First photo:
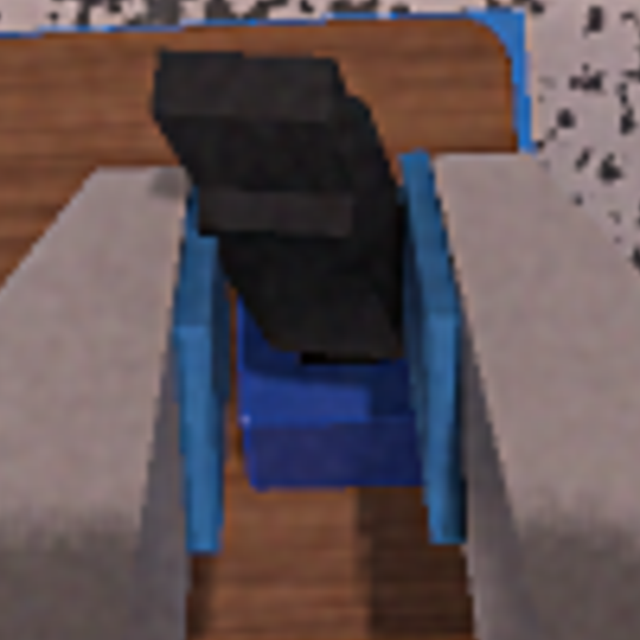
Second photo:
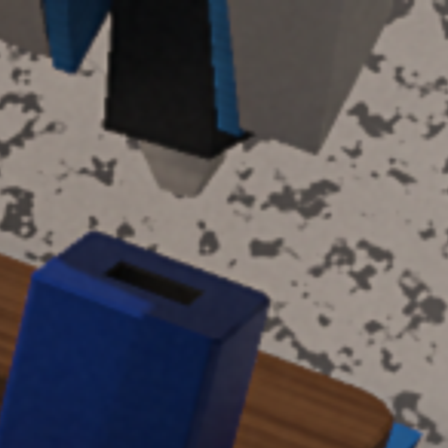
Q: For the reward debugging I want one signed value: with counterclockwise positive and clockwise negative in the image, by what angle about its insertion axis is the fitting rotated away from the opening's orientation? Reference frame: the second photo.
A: -9°

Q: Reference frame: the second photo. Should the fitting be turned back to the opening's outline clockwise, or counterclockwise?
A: counterclockwise

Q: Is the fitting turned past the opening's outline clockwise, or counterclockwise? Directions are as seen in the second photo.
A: clockwise

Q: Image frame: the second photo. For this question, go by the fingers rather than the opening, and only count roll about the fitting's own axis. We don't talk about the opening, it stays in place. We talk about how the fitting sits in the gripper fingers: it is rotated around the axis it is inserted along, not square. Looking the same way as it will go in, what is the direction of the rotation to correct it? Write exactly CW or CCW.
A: CCW

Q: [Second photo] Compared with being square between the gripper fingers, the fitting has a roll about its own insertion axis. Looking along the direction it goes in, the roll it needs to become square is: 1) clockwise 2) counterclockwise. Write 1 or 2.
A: 2

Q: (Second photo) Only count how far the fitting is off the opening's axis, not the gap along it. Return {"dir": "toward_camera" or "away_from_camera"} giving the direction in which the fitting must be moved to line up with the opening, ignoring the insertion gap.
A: {"dir": "away_from_camera"}

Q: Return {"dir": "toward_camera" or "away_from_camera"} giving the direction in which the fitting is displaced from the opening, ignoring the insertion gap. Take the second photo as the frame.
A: {"dir": "toward_camera"}

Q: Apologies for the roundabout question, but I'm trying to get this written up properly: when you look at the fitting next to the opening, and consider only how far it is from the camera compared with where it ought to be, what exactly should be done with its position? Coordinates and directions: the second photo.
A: Move it farther from the camera

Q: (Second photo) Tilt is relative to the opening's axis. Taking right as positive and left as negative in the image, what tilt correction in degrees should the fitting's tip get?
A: -9°

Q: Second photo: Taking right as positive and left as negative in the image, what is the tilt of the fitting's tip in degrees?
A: 9°
